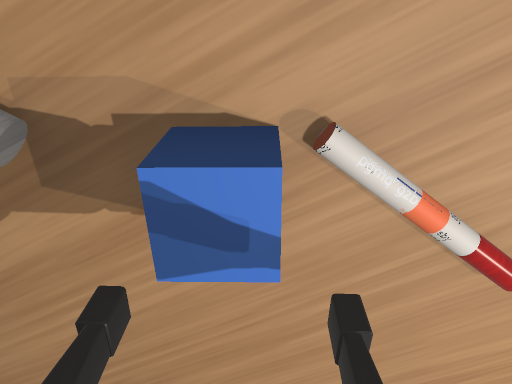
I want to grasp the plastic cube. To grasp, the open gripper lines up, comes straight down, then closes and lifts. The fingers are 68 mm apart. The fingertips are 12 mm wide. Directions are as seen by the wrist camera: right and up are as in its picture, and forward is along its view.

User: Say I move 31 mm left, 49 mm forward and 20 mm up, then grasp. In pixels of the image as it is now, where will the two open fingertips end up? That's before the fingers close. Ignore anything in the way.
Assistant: (101, 229) and (243, 234)

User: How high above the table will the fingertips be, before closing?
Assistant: 28 mm

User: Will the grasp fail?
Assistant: Yes
